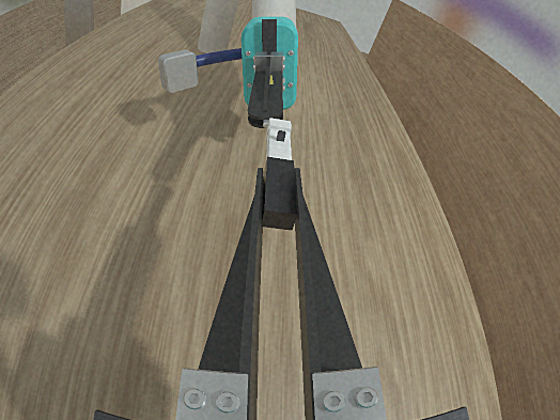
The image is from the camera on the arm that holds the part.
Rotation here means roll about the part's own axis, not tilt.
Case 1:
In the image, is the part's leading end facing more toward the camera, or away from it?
away

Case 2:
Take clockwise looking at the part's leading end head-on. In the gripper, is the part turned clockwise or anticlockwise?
anticlockwise

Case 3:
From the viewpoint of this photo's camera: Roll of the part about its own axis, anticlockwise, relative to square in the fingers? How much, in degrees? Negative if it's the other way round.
-11
